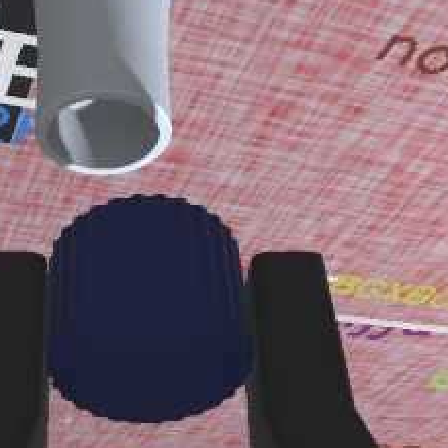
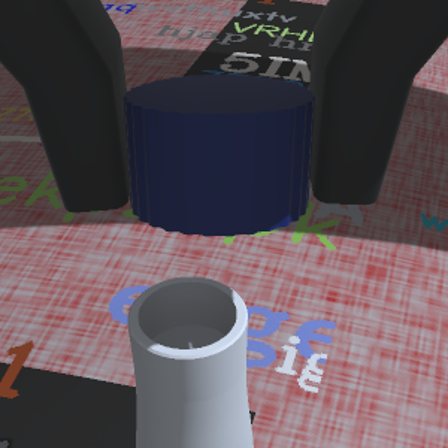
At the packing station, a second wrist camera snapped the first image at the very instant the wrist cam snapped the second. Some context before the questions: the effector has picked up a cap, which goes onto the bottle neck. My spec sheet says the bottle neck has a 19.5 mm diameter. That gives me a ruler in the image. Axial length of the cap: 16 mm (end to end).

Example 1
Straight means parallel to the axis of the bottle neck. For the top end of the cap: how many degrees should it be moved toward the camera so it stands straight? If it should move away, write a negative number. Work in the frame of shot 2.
+13°
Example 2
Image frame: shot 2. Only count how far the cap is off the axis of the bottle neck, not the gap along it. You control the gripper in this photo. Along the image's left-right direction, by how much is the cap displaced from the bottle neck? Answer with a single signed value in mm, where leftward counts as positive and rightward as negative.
-5 mm
